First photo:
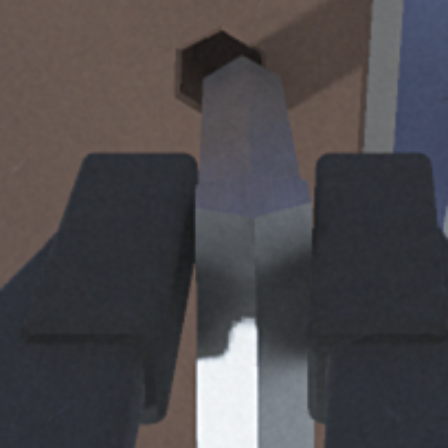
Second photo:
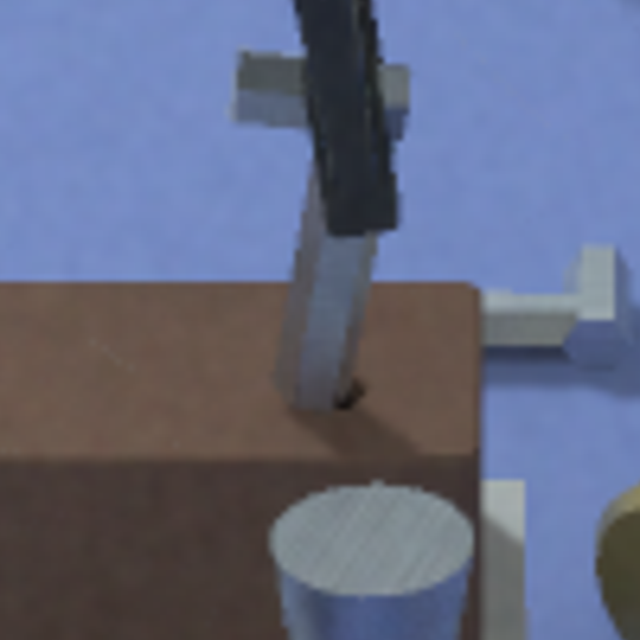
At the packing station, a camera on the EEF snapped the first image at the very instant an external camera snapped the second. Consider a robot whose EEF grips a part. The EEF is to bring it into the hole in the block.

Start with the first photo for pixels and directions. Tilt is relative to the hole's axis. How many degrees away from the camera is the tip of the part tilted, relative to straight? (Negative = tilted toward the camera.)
10.4°

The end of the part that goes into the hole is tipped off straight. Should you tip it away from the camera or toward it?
toward

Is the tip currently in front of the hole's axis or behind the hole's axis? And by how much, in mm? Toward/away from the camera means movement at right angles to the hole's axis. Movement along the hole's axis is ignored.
Behind, 1.3 mm

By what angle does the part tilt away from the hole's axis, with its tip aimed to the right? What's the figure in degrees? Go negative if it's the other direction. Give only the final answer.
-4.0

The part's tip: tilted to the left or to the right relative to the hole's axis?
Left

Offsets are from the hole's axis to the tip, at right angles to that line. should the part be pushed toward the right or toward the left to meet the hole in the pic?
toward the left
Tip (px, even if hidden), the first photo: [242, 97]
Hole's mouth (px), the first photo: [220, 75]
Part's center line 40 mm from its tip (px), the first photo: [254, 276]
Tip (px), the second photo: [309, 392]
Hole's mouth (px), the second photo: [327, 387]
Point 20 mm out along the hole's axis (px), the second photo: [324, 219]
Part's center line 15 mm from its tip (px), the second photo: [331, 276]
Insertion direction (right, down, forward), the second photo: [0.02, 0.82, 0.57]
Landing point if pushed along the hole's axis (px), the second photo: [309, 398]
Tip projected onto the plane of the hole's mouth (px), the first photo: [243, 94]

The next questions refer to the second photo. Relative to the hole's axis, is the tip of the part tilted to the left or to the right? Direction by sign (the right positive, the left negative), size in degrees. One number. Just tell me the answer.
-9.3
